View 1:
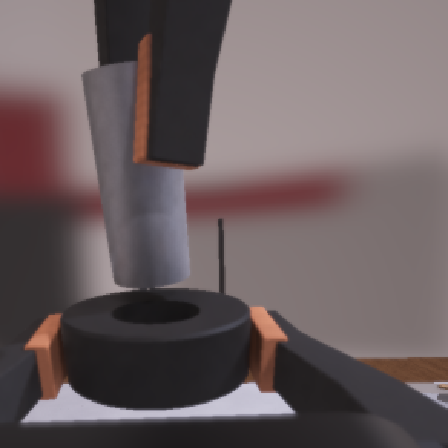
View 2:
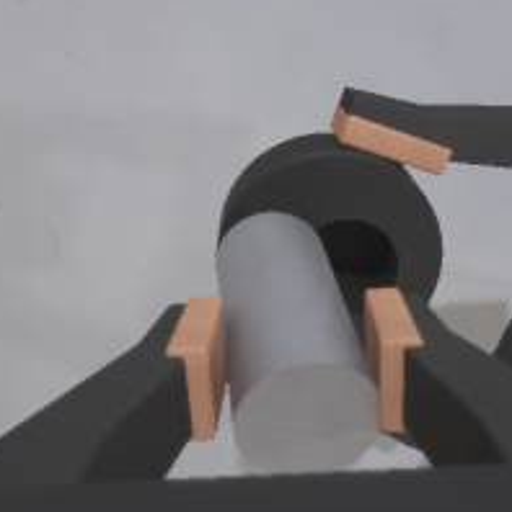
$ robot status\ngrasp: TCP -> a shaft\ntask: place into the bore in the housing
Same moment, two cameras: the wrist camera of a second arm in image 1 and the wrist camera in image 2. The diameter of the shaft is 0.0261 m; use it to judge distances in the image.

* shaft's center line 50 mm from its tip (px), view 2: (301, 392)
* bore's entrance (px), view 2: (346, 269)
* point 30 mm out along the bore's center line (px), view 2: (363, 324)
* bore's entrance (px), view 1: (155, 311)
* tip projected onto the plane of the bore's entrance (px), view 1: (152, 296)
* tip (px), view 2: (270, 262)
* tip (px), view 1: (151, 276)
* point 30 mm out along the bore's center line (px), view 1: (151, 205)
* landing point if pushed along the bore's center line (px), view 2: (270, 251)

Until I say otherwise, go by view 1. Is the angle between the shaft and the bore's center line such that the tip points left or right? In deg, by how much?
right, 4°

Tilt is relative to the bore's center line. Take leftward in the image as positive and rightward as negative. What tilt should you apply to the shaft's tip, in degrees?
4°

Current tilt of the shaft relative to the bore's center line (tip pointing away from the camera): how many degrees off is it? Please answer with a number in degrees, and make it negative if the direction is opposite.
+6

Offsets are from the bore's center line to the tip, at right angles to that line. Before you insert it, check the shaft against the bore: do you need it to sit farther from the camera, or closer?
Closer
